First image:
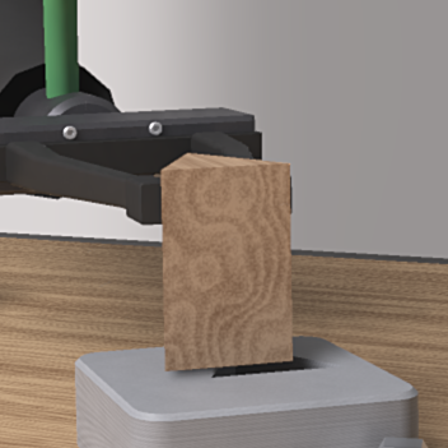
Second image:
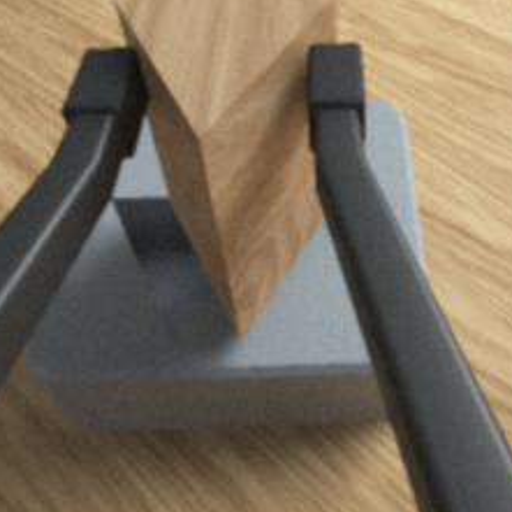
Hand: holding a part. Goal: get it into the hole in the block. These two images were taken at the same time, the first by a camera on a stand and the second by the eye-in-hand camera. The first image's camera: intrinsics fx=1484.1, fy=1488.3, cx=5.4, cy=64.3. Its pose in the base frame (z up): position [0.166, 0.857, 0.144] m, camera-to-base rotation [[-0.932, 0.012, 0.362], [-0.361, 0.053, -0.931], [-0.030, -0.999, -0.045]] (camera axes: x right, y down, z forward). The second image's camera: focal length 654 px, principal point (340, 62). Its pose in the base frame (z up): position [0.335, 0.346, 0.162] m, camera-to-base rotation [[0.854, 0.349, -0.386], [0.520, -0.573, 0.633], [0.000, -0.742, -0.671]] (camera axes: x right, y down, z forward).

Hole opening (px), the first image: (263, 362)
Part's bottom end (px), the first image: (215, 356)
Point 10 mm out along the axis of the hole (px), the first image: (262, 330)
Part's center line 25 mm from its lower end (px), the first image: (214, 276)
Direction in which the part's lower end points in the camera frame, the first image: [0.03, 1.00, 0.06]
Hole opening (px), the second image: (190, 239)
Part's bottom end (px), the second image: (250, 241)
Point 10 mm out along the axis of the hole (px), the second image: (183, 214)
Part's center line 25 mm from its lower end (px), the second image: (239, 171)
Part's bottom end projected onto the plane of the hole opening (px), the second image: (251, 247)
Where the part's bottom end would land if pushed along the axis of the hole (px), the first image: (216, 364)

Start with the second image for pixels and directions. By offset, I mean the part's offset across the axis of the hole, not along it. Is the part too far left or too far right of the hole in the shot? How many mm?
Right, 13.3 mm

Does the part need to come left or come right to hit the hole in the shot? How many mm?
Left, 13.3 mm

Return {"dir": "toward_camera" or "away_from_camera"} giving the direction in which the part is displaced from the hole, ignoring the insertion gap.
{"dir": "toward_camera"}

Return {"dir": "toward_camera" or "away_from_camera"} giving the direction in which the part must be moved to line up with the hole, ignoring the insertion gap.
{"dir": "away_from_camera"}

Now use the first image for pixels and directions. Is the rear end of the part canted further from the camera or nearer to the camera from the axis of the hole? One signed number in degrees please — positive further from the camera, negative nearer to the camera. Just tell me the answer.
-1

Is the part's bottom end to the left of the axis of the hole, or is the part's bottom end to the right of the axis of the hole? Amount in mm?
14.6 mm left

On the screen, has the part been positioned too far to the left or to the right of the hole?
It has been positioned too far to the left.
